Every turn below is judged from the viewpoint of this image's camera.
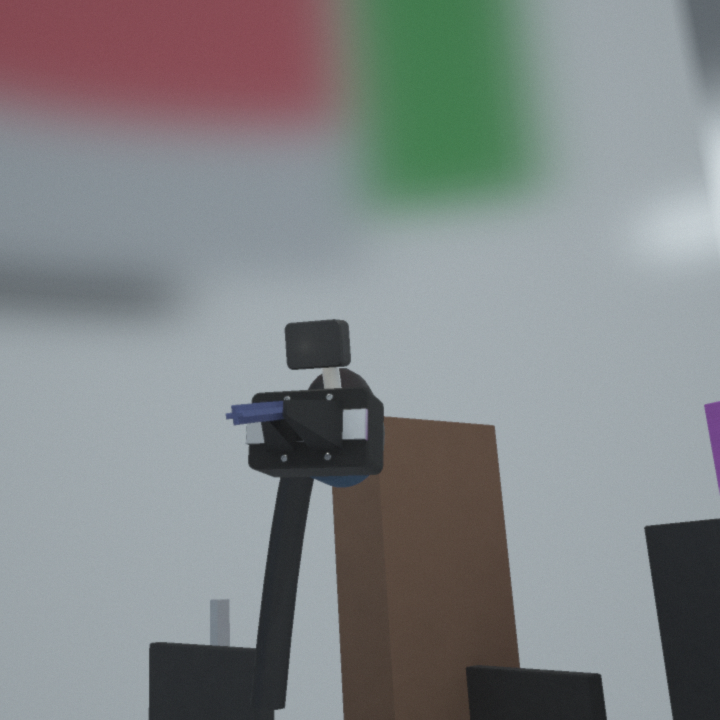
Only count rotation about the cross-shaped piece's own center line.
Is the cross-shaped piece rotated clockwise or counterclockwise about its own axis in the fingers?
Counterclockwise
